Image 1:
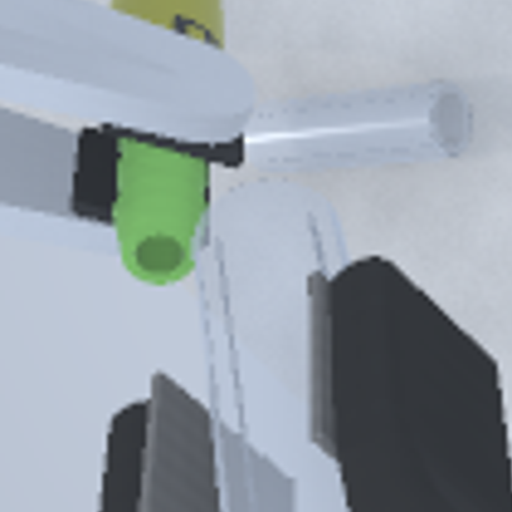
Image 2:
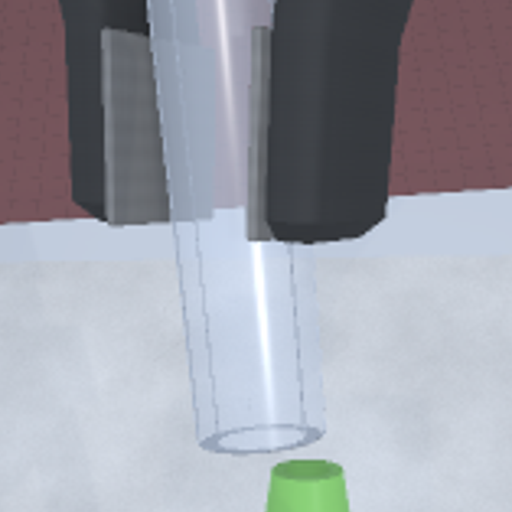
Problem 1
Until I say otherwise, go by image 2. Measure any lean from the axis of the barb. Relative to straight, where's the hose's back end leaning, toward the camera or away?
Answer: It's leaning away from the camera.
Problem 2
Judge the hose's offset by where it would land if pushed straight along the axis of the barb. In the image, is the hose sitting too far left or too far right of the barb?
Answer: Left
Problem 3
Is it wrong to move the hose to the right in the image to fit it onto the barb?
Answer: No
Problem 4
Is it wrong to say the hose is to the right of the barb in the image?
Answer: Yes
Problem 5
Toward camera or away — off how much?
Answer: 9.3 mm away from the camera.
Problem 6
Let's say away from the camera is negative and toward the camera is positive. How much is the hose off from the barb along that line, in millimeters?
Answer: -9.3 mm
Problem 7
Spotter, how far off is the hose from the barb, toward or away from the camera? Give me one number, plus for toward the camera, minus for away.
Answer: -9.3 mm
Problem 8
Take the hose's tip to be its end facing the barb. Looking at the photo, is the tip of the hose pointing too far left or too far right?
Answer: It's pointing too far right.
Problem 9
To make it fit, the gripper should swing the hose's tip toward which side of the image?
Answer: Left
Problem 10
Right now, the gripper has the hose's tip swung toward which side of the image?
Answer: Right
